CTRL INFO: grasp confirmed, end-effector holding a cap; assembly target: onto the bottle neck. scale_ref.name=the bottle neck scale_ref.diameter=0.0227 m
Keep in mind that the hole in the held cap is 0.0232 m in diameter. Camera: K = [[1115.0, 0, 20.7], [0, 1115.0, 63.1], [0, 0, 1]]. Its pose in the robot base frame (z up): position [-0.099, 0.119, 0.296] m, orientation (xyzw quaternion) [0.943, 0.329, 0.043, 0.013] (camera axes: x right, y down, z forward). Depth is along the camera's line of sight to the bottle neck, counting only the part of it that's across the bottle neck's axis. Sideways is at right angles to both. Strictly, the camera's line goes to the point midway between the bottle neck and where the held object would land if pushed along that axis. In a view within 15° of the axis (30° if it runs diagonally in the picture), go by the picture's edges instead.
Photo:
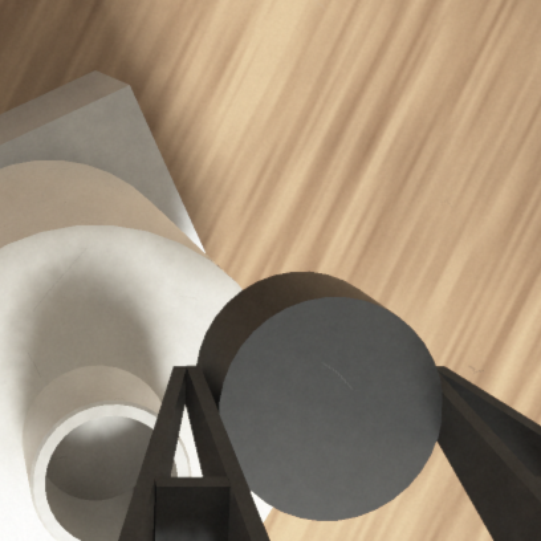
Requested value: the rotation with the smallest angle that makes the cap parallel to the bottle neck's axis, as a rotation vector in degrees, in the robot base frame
[0, 0, 0]

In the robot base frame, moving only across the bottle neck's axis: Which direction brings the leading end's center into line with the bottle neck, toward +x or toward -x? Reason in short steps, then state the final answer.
Move to the right ≈ -28.8 mm, along [0.34, 0.94, 0.00]
Move further from the camera ≈ 3.6 mm, along [0.94, -0.34, 0.00]
x: -28.8 × 0.34 + 3.6 × 0.94 = -6.4 mm
So: -x

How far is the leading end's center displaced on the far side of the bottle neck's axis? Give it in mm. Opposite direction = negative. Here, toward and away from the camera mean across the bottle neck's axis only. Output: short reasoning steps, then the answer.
Leading end at (297, 373), bottle neck at (111, 481)
Gap along the axis ≈ 10.3 mm
Pushed straight on, it lands at (274, 349)
Its miss has a component of 25.2 px nearer to the camera
Scale that way ≈ 6.97 px/mm
Offset = 25.2 / 6.97 = 3.6 mm
So: -3.6

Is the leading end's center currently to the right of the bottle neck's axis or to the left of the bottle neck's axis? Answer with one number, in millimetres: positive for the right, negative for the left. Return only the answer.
+28.8

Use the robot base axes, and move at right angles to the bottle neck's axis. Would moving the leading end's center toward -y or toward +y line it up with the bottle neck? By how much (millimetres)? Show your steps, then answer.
Move to the right ≈ -28.8 mm, along [0.34, 0.94, 0.00]
Move further from the camera ≈ 3.6 mm, along [0.94, -0.34, 0.00]
y: -28.8 × 0.94 + 3.6 × -0.34 = -28.3 mm
So: 28.3 mm -y

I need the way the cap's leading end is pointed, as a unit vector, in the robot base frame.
[0.00, 0.00, -1.00]

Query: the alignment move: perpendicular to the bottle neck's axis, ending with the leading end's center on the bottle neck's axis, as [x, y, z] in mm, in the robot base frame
[-6.5, -28.3, 0.0]

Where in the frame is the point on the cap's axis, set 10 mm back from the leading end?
(324, 401)

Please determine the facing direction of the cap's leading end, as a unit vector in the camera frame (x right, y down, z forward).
[-0.07, -0.06, 1.00]

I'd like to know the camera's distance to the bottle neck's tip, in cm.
16.5 cm

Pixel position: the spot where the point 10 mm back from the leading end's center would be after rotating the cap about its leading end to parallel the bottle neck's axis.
(324, 401)
